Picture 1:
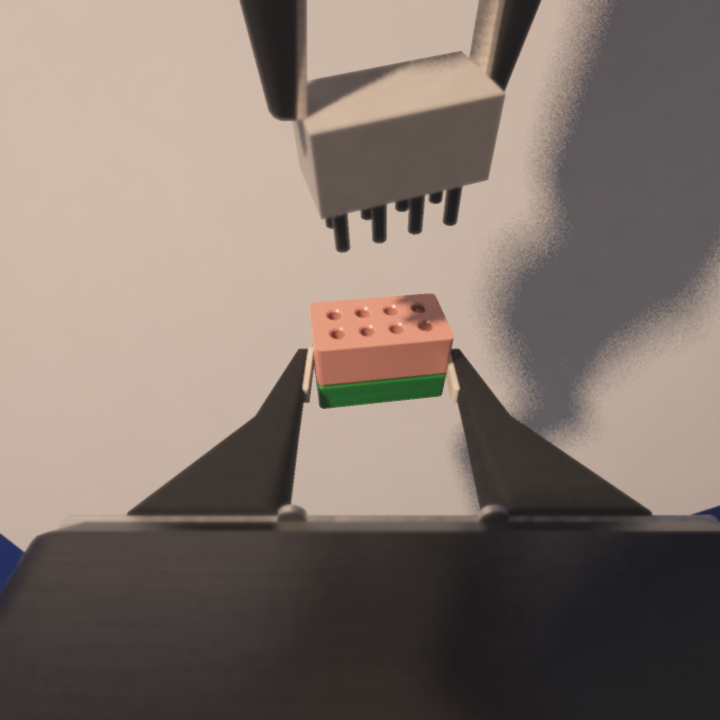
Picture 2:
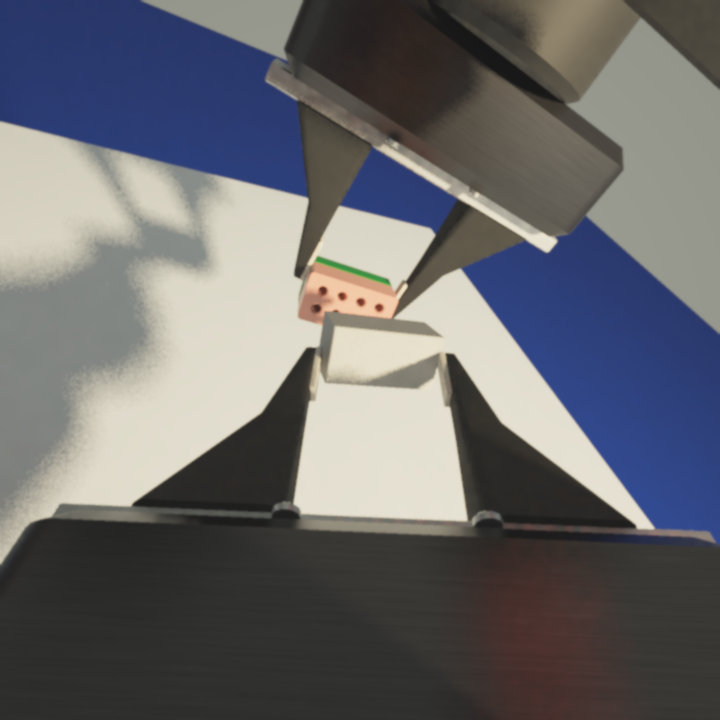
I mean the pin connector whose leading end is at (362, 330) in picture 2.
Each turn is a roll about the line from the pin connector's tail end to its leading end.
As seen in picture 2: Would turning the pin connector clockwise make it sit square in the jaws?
No
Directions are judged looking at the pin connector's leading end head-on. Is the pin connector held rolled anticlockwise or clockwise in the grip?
Anticlockwise
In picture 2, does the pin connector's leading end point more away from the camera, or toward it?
Away
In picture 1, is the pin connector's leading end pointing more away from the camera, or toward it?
Away
